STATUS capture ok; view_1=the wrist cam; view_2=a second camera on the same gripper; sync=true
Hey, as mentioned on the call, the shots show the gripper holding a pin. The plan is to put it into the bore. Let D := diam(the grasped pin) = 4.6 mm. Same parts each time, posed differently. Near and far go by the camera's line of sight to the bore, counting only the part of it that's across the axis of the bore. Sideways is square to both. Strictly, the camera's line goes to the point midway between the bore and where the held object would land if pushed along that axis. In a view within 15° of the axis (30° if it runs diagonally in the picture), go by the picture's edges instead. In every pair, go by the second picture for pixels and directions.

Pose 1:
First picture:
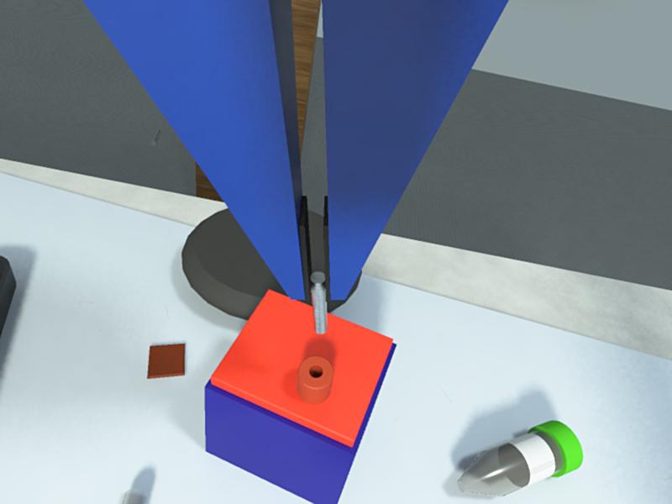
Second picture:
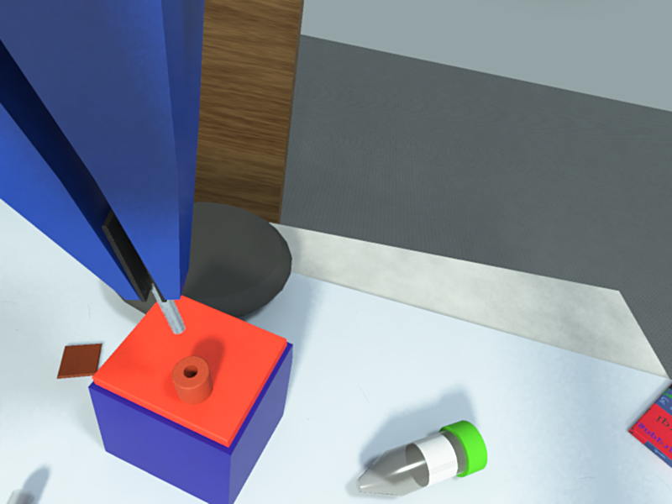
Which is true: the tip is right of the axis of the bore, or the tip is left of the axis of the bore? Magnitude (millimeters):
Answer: Right, 0.4 mm
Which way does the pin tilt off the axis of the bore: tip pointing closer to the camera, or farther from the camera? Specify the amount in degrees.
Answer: Closer, 2.4°
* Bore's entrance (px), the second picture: (190, 371)
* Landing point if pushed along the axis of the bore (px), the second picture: (190, 368)

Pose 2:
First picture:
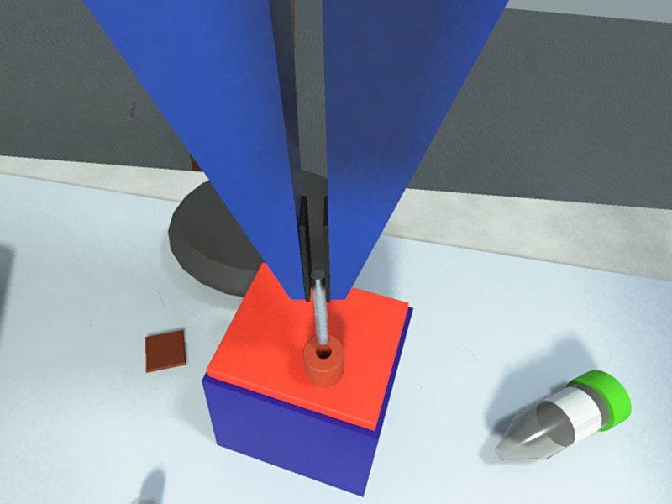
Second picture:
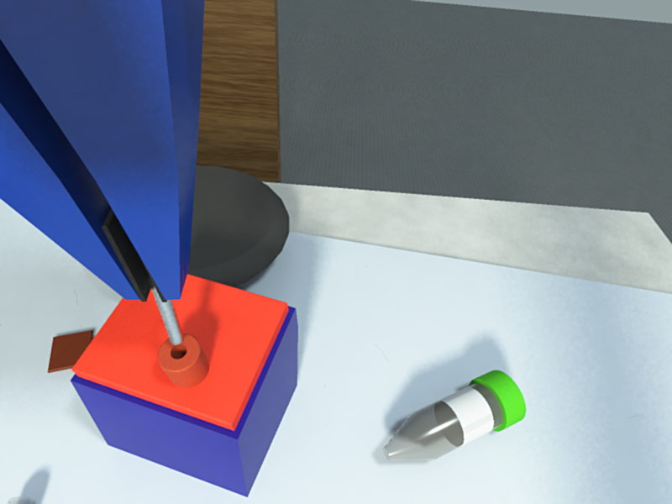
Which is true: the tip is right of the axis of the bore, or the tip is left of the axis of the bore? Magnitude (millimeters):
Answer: Right, 1.5 mm
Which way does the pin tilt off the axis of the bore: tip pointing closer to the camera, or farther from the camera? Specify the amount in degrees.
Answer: Closer, 15.0°
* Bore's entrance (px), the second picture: (178, 351)
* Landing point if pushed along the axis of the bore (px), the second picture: (179, 343)
